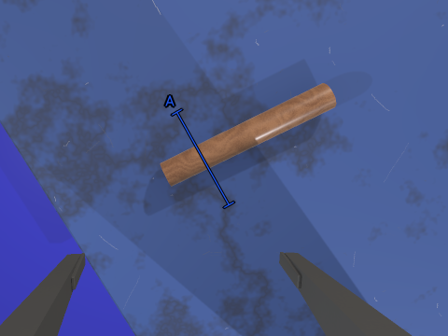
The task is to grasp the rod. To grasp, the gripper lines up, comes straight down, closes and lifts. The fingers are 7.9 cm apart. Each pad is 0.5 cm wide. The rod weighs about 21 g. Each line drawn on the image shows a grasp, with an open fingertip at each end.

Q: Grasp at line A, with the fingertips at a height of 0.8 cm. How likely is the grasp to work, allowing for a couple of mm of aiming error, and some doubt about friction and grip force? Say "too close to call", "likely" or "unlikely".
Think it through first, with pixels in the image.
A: Open fingertips: [176, 112] and [228, 204]
Way in: clear.
The fingers overlap it by 1.1 cm from their tips.
Width at the pads: 1.8 cm
Once gripped, the pads press on it head-on.
Weight: about 21 g
Center of mass: [244, 136], 3.3 cm horizontally from the middle of where it's gripped
The pads can hold that.
Answer: likely
